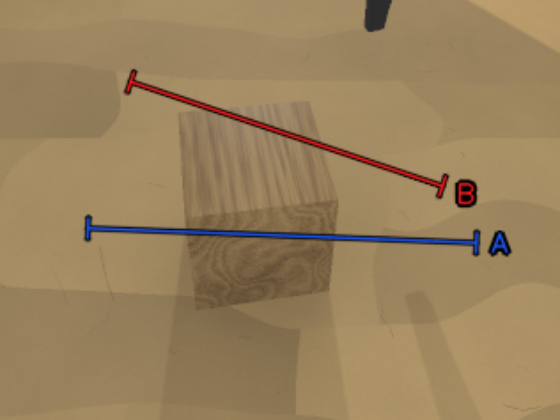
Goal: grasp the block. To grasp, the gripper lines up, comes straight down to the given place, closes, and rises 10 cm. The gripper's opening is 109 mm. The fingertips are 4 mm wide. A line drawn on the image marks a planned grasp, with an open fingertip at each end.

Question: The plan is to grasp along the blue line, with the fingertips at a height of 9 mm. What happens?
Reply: It's held firmly, and lifts cleanly.
